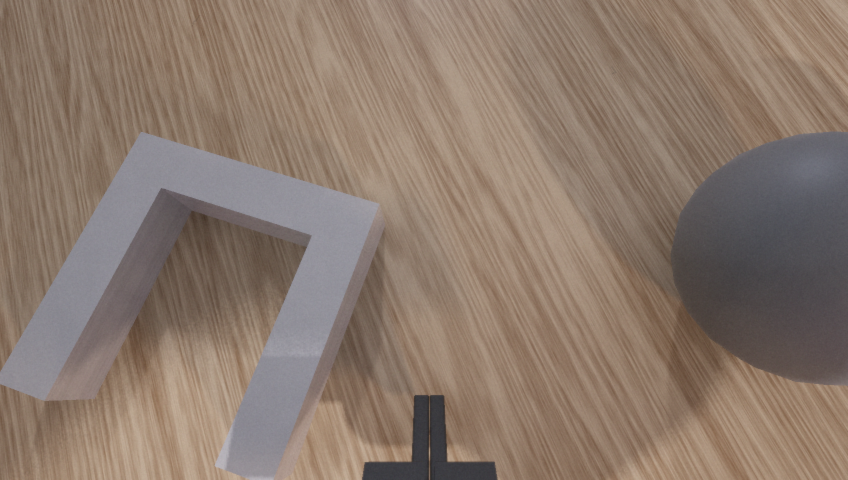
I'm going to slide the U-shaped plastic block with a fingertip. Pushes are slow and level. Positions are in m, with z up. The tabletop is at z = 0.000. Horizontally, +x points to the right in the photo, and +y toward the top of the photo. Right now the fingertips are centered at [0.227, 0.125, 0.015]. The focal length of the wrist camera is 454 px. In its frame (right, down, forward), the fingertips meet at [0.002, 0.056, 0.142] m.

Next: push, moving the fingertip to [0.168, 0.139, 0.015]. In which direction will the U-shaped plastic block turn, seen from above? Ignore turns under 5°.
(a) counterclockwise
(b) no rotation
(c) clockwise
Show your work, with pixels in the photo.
The push goes from [429, 417] to [244, 373].
In the photo, it goes mostly left.
The center of mass is at [224, 270]. Projected to the push's height, it's at [218, 267].
The push's line passes below the center of mass.
Pushing left, below the center of mass, turns it clockwise.
Answer: c

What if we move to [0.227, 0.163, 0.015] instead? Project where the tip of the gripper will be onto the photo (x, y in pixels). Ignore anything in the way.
[428, 297]
